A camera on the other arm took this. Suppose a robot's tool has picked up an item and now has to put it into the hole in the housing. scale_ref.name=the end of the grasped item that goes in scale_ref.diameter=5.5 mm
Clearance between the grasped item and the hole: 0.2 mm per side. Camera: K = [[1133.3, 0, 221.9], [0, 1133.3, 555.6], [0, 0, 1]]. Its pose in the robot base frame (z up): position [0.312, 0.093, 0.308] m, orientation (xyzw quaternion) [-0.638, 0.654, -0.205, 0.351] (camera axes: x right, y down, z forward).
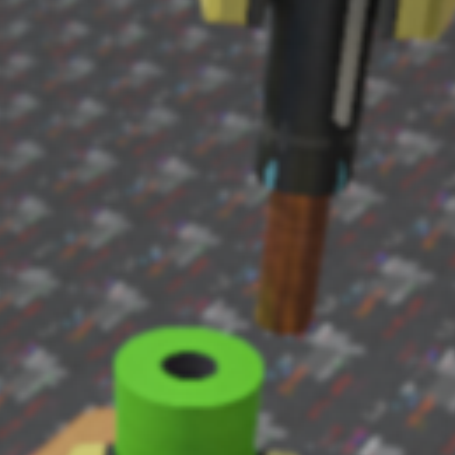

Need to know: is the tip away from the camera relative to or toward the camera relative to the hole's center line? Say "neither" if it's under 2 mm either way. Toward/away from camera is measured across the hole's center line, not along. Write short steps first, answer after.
Tip at (284, 322), hole at (189, 365)
Gap along the axis ≈ 6.1 mm
Pushed straight in, it lands at (278, 378)
Its miss has a component of 6.8 px toward the camera
Scale that way ≈ 5.46 px/mm
Offset = 6.8 / 5.46 = 1.2 mm
=> neither

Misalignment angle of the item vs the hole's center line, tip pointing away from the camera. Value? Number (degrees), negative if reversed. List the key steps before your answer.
If it were straight, the item would be seen about 61° from end-on
It's seen about 62° from end-on
Its back end leans 62 - 61 = 1° away from the camera, so its tip points toward the camera
=> -1

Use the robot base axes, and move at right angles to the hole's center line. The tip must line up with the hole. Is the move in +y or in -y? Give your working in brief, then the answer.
Move right ≈ -8.8 mm, along [0.01, -0.97, -0.25]
Move away from the camera ≈ 1.2 mm, along [1.00, 0.03, -0.05]
y: -8.8 × -0.97 + 1.2 × 0.03 = 8.6 mm
=> +y

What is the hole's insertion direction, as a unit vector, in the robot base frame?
[-0.05, 0.25, -0.97]

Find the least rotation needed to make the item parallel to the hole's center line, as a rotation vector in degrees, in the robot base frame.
[-1, -1, 0]

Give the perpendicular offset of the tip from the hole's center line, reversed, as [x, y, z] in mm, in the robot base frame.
[1.1, 8.5, 2.1]
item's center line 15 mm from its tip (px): (304, 164)
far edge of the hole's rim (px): (191, 350)
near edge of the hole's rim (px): (187, 381)
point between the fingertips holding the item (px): (322, 4)
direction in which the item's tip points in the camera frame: [-0.08, 0.76, 0.65]
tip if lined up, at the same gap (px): (191, 309)
